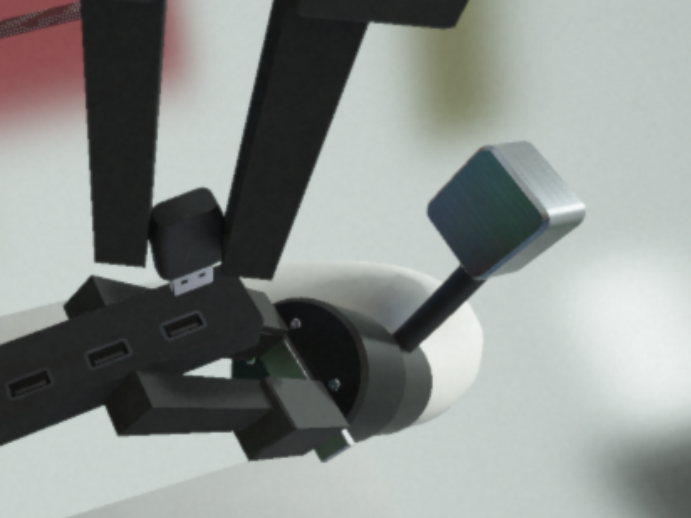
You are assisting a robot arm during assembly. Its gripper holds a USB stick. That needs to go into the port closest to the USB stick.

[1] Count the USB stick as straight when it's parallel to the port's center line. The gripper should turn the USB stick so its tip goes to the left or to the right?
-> So the tip goes to the left.
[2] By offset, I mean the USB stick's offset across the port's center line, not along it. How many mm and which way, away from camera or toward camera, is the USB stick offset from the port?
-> 1.3 mm away from the camera.
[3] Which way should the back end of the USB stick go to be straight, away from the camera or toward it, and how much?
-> Away from the camera, 2.8 degrees.
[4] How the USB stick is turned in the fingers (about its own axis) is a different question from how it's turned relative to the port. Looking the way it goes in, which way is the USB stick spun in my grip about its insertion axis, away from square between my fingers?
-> Counterclockwise
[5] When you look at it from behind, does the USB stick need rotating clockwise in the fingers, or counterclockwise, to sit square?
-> clockwise
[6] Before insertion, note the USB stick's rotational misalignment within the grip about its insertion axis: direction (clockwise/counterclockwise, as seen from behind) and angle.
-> Counterclockwise, 26.4°
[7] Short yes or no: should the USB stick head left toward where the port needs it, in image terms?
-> Yes
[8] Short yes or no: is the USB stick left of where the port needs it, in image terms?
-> No
